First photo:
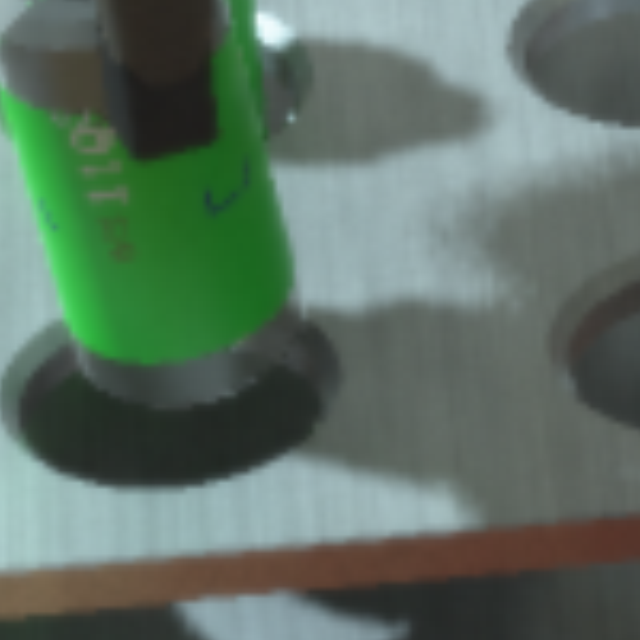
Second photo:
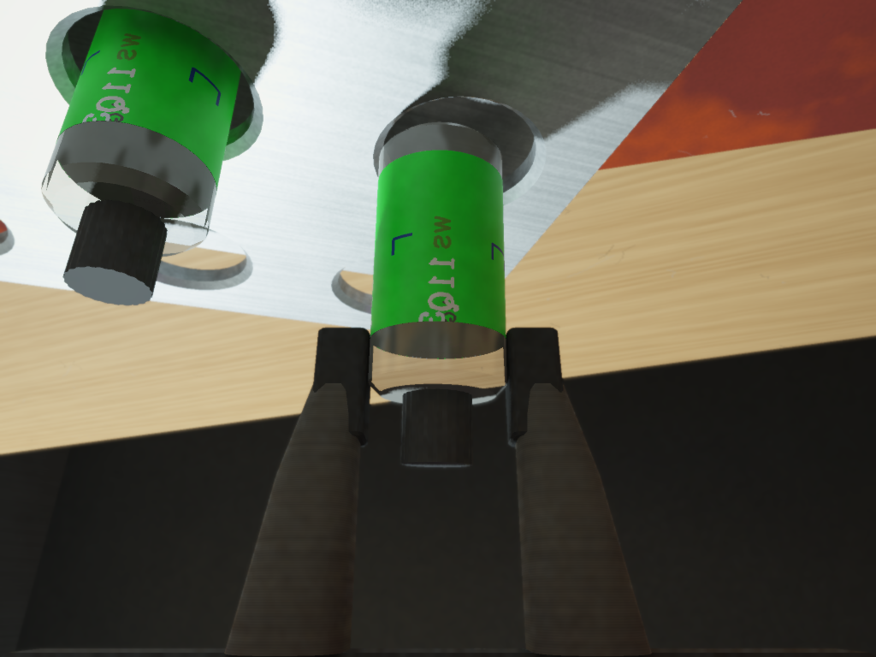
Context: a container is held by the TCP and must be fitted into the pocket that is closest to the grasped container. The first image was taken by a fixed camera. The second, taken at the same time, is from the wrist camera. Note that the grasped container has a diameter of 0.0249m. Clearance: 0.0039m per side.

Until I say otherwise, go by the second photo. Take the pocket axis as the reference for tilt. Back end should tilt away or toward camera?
toward

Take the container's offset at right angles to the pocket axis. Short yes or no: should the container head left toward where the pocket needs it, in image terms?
No

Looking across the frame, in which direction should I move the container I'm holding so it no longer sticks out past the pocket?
To the right.

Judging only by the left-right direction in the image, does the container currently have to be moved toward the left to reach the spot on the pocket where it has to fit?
No

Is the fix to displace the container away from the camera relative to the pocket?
Yes
